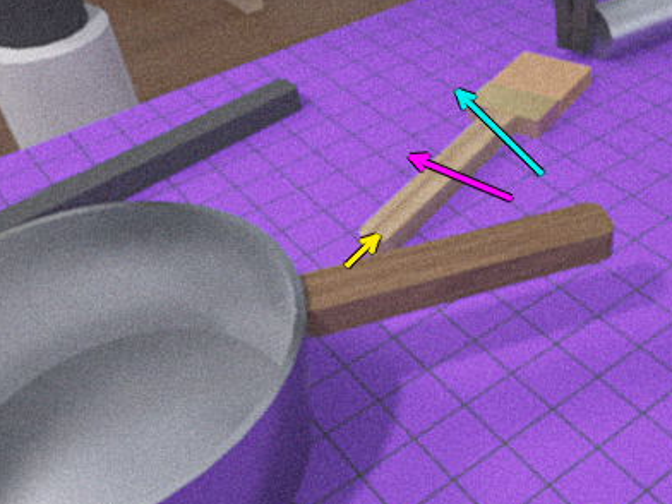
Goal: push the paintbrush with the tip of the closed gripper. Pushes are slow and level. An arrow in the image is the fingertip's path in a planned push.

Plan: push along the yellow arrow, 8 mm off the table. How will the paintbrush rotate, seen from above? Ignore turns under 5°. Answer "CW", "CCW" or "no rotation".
no rotation
